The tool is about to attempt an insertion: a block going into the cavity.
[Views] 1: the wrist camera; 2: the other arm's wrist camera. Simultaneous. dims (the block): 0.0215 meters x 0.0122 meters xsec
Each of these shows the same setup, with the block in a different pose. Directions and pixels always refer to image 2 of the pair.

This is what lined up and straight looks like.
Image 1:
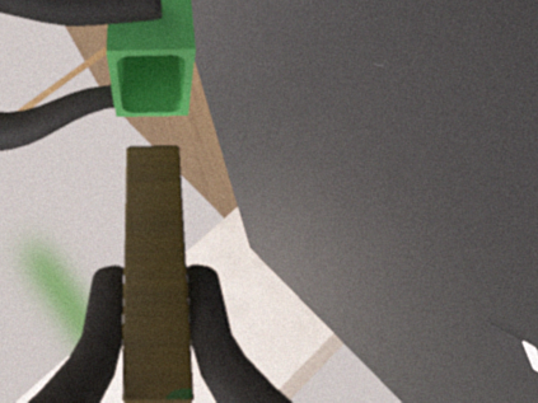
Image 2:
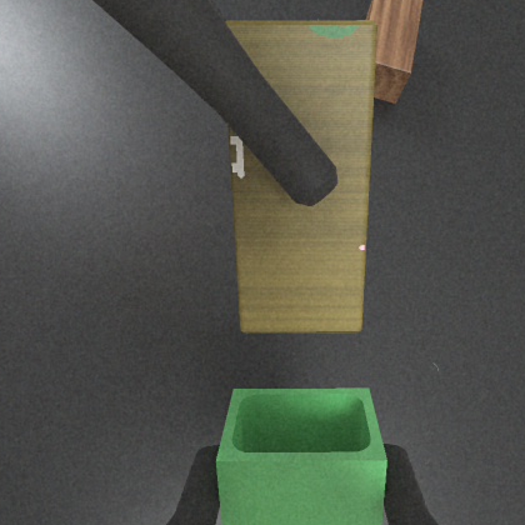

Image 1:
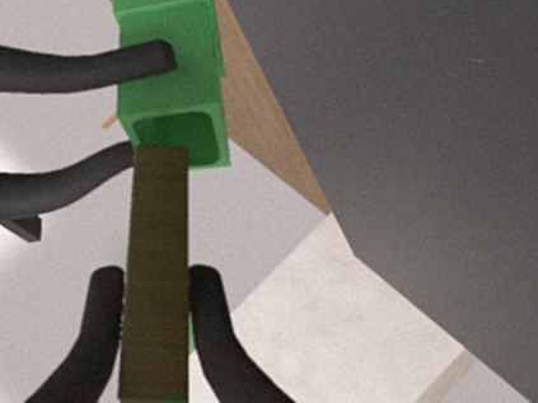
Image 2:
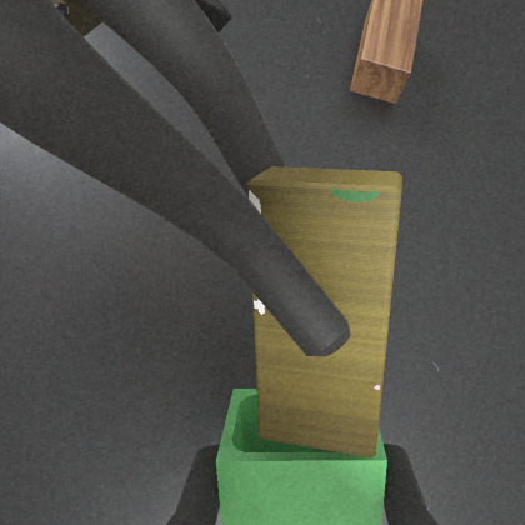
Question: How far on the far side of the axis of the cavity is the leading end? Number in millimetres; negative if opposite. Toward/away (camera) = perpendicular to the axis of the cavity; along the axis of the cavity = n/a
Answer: -5.3
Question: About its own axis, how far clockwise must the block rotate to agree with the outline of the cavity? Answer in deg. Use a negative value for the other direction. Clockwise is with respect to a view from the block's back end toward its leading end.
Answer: -12.7
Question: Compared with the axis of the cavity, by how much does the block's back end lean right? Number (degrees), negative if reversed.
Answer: +0.4
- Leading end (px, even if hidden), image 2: [321, 426]

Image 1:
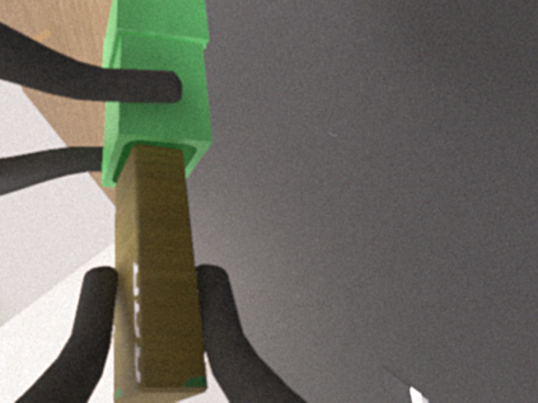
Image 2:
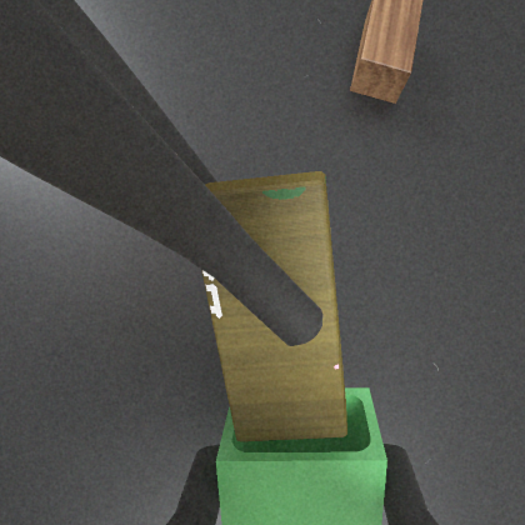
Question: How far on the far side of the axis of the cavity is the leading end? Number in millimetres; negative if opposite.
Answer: -1.5
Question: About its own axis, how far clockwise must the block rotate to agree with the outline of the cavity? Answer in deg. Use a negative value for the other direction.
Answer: -3.9
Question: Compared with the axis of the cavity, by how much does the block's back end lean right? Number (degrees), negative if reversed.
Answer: -6.2
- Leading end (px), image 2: [293, 420]

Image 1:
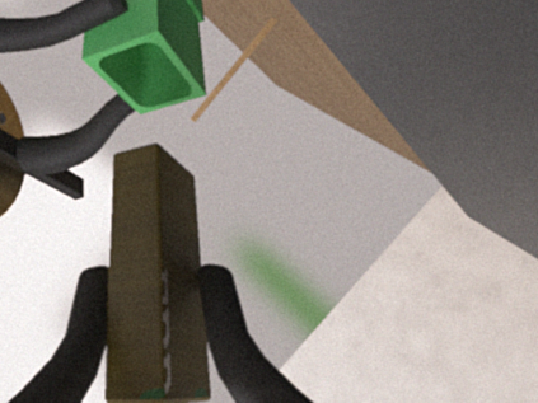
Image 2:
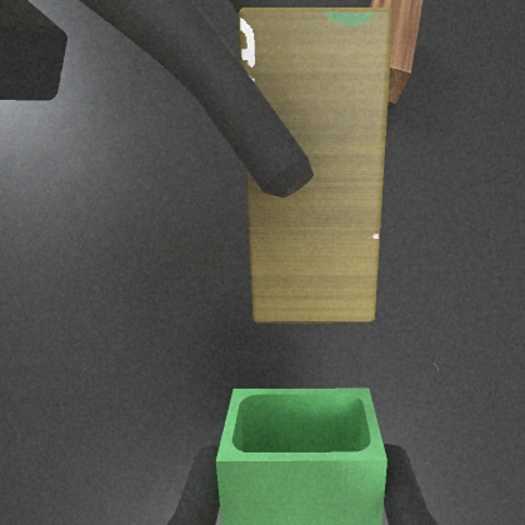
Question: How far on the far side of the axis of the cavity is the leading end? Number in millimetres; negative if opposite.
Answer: +0.7
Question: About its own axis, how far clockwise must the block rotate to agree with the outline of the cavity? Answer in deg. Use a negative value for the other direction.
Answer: 0.0
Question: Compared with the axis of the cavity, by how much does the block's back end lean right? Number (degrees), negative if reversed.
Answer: -0.1
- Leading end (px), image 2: [313, 309]

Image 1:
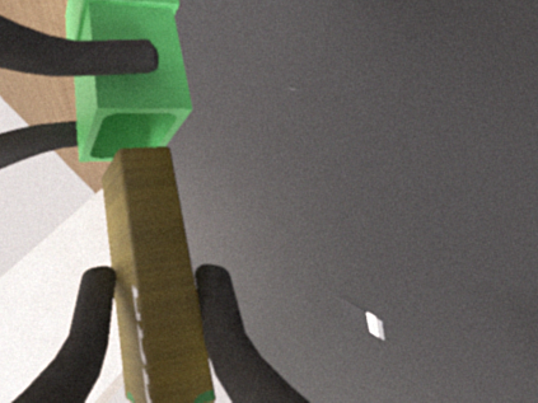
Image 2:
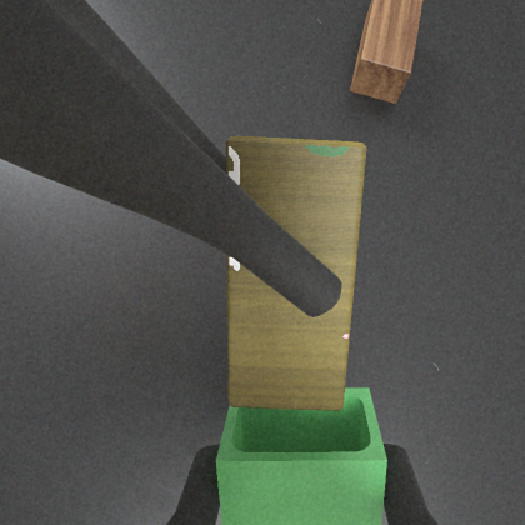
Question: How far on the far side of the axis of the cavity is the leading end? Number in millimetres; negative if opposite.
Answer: -0.8
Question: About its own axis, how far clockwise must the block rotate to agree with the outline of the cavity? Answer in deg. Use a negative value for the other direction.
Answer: 0.0
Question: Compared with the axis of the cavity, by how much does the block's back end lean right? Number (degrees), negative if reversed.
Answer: +2.9
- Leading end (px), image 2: [286, 392]

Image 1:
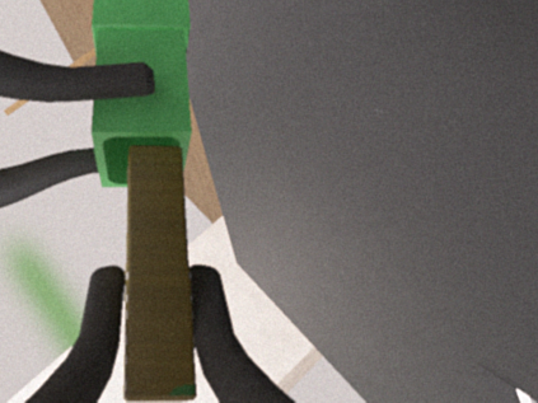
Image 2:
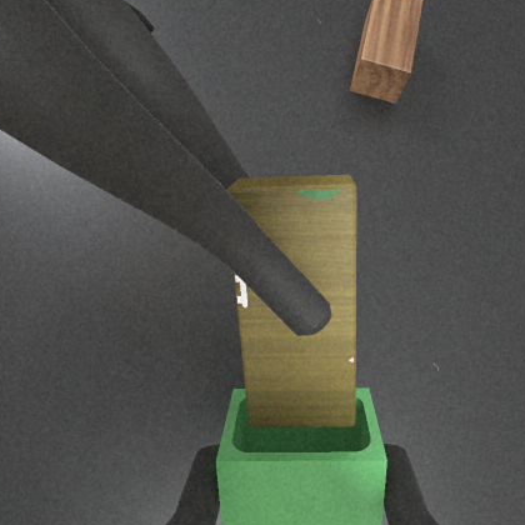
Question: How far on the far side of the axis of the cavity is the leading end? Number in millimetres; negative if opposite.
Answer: +2.8
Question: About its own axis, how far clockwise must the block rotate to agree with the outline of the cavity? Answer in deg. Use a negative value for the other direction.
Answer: -2.7
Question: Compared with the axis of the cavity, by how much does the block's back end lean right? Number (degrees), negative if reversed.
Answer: -2.1
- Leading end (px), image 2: [303, 409]
